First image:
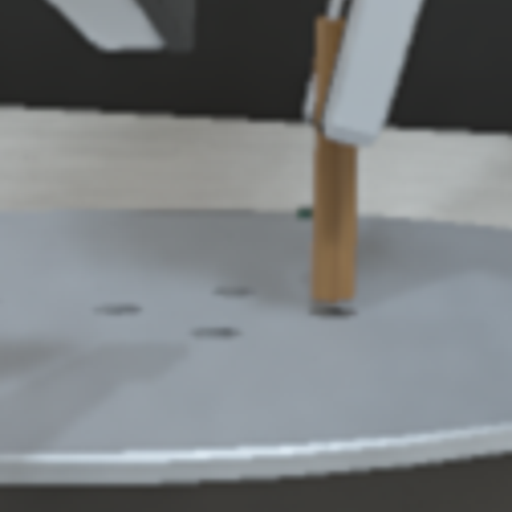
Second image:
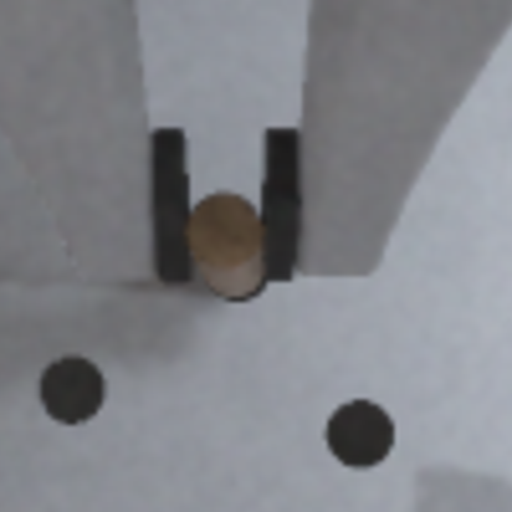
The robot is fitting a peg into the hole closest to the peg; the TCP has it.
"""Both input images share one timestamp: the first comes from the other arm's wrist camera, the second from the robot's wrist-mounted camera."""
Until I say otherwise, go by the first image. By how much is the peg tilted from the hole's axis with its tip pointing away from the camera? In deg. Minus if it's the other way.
-1
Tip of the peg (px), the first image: (333, 298)
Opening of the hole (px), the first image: (333, 312)
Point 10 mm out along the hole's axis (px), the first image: (335, 222)
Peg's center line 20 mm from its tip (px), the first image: (337, 117)
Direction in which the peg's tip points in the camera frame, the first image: [-0.02, 1.00, -0.01]
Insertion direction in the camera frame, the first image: [-0.03, 1.00, 0.00]
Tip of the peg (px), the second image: (233, 266)
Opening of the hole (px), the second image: (237, 268)
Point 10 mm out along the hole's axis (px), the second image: (236, 257)
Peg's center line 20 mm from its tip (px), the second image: (227, 245)
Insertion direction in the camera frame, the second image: [0.02, 0.09, 1.00]
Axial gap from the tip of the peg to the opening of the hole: 1 mm
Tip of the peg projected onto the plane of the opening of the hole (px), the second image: (233, 268)
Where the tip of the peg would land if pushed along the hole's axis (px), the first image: (332, 312)
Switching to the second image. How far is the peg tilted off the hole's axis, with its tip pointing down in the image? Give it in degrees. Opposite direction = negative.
0
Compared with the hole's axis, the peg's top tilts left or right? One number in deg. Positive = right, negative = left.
-1
